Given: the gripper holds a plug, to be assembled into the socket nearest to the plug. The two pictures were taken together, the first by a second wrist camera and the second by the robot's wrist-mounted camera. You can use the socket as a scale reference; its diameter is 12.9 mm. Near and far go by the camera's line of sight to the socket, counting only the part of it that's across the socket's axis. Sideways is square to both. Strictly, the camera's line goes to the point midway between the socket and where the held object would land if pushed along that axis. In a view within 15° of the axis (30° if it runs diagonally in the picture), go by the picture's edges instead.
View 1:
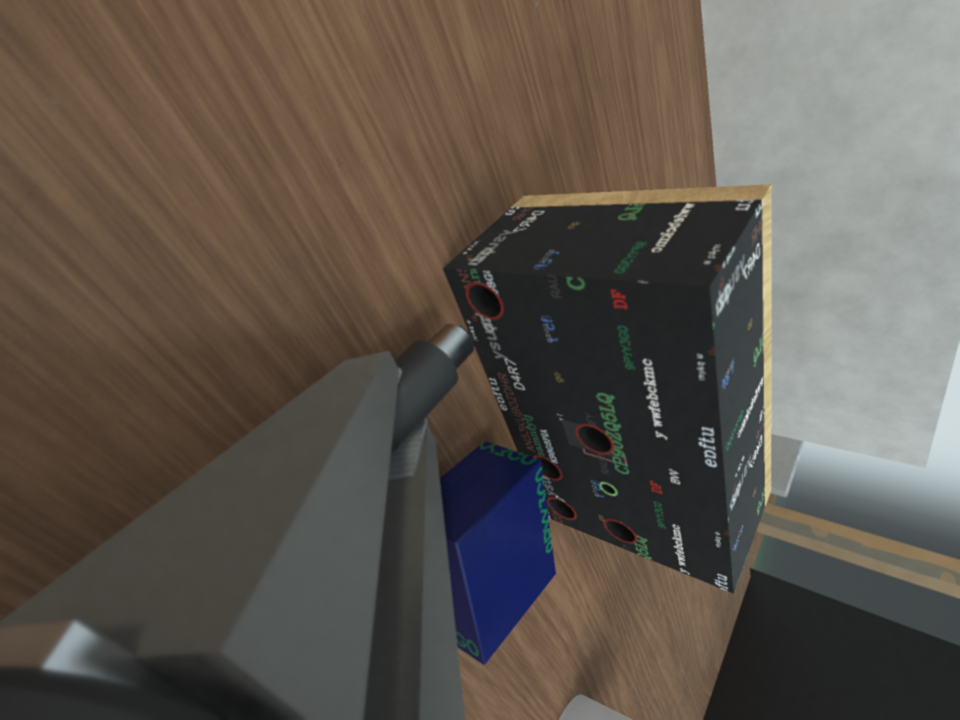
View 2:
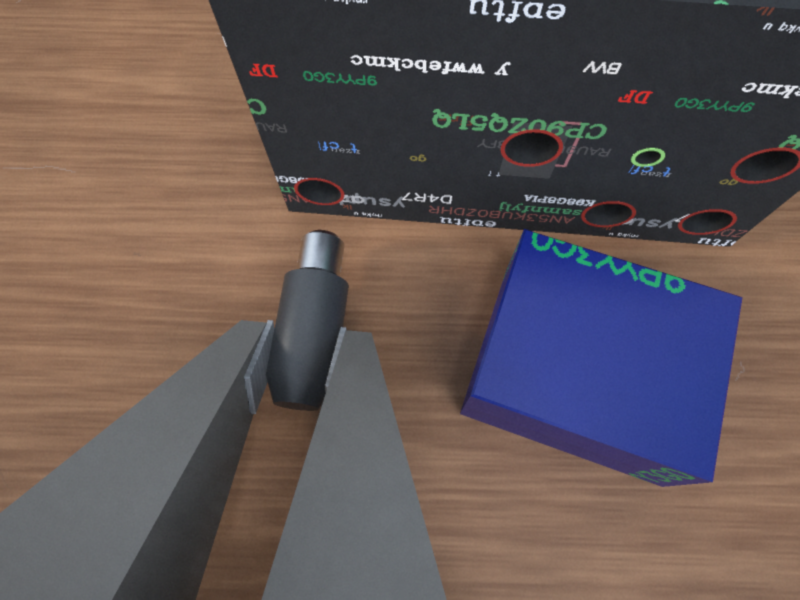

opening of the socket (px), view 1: (484, 301)
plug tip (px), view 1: (461, 335)
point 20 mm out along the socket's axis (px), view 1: (447, 338)
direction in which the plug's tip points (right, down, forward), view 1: [0.57, -0.62, 0.54]
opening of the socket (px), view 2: (319, 192)
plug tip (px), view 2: (324, 236)
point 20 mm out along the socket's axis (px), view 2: (309, 253)
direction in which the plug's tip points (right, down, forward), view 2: [0.10, -0.93, 0.35]
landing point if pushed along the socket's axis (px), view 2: (331, 193)
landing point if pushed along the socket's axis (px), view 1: (487, 309)

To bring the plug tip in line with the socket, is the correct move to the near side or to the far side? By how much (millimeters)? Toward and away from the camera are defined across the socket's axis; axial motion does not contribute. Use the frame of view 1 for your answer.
2.3 mm to the near side

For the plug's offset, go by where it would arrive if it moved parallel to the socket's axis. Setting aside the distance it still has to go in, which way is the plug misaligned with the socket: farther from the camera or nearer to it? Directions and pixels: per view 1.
Farther

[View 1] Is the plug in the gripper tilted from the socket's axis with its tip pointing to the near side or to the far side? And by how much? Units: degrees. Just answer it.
0°
